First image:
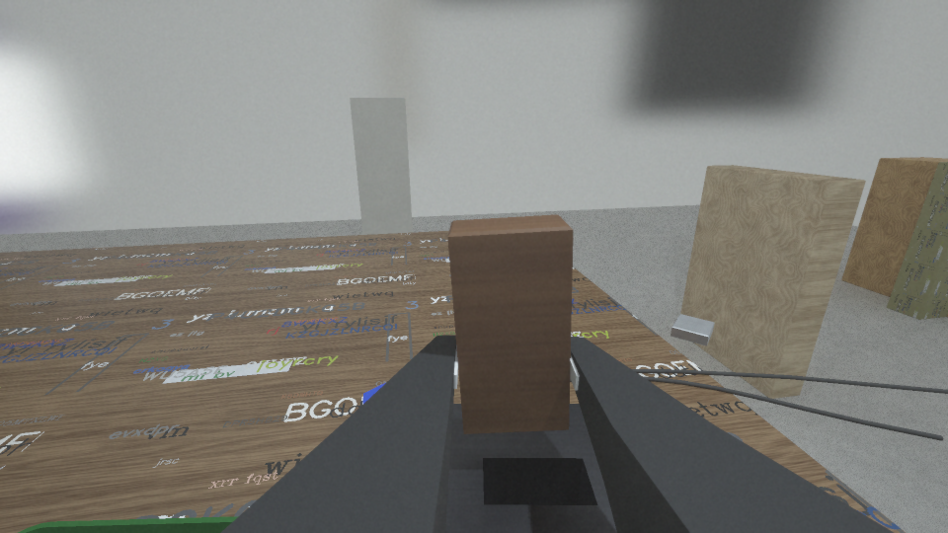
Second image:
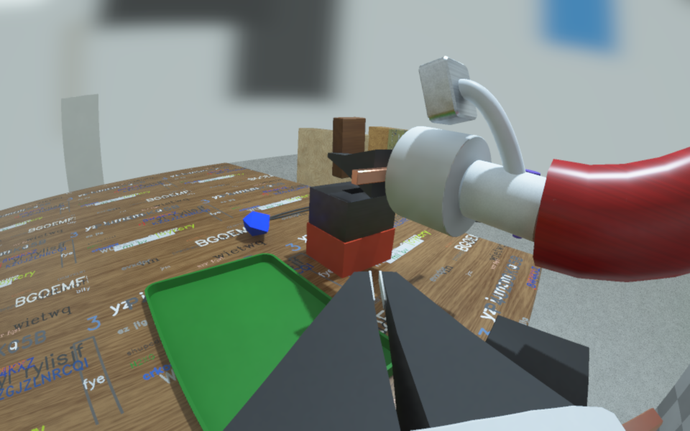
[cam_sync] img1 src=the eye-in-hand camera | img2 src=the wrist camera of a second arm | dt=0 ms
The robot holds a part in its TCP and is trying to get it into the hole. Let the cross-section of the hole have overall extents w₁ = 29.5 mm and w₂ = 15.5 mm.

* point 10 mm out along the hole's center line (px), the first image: (538, 451)
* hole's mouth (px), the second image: (357, 190)
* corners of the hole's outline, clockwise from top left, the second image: (341, 190), (363, 186), (373, 190), (351, 194)
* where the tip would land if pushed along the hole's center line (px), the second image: (347, 188)
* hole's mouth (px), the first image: (536, 480)
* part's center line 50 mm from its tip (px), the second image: (349, 124)
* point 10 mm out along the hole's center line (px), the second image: (358, 180)
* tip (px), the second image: (348, 175)
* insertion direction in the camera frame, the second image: [-0.07, 0.94, 0.34]
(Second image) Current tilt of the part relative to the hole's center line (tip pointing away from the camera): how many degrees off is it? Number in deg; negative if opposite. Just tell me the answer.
2
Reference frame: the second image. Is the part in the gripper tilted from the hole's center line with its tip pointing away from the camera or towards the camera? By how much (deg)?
away, 2°
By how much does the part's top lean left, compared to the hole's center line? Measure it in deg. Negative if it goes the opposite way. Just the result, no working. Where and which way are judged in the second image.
2
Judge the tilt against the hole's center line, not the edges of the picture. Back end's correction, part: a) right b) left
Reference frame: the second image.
a
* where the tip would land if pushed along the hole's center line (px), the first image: (512, 453)
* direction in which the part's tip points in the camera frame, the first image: [0.06, 0.95, 0.32]
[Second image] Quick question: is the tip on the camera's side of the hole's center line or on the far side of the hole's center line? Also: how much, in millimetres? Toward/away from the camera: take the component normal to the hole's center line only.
far side, 3.0 mm
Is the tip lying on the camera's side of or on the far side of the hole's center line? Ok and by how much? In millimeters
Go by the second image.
far side, 3.0 mm
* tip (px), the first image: (513, 415)
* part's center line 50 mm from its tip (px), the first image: (508, 251)
